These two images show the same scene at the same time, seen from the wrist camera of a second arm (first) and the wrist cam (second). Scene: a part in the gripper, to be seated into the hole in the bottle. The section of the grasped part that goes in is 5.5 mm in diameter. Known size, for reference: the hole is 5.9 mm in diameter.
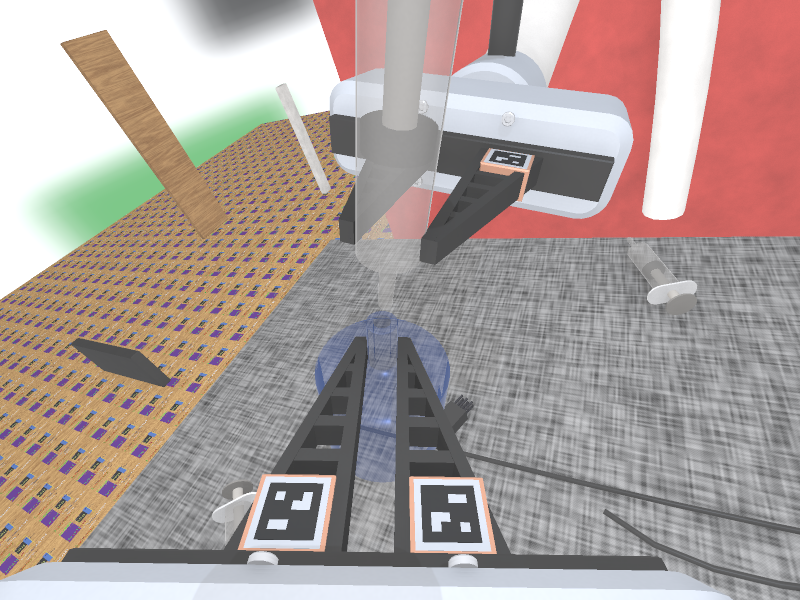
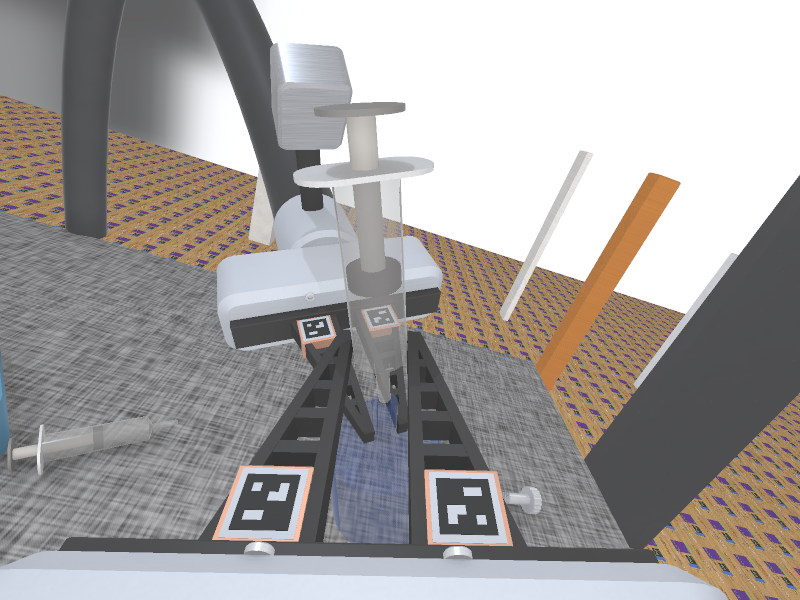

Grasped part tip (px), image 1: x=385, y=304
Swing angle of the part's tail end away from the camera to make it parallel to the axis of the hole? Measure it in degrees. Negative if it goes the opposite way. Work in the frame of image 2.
-0.3
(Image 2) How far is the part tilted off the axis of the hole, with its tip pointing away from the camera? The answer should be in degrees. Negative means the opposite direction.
-0.3
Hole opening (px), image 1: x=381, y=321
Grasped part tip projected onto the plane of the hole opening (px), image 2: x=384, y=407
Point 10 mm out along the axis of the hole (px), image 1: x=381, y=298
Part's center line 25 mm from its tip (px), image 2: x=380, y=347
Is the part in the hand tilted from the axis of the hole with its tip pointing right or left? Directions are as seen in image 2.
Right
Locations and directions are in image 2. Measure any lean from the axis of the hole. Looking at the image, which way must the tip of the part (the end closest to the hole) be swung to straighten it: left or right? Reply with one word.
left
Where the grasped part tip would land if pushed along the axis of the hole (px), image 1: x=385, y=314
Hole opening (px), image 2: x=384, y=401
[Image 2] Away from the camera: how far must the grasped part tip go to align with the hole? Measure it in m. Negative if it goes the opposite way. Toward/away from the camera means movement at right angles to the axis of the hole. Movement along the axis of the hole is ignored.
0.0032
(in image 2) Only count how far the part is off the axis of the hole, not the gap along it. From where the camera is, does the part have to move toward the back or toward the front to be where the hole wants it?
back
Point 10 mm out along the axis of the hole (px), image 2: x=384, y=382
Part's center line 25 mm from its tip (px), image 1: x=390, y=241
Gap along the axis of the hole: 0.0048 m
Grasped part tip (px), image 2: x=384, y=398
